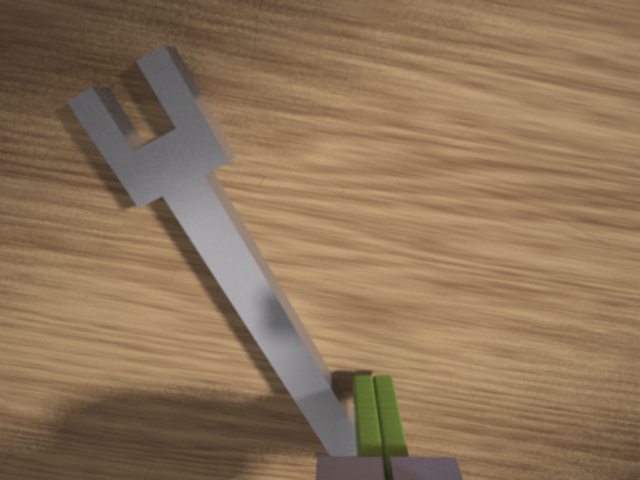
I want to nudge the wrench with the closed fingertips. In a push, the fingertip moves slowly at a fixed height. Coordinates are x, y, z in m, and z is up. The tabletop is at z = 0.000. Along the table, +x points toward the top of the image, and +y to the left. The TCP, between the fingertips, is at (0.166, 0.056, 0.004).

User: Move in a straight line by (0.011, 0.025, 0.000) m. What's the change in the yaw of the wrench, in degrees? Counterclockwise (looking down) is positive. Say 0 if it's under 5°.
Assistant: -9

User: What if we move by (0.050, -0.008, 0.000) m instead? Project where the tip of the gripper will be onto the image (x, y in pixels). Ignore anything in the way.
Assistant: (406, 251)
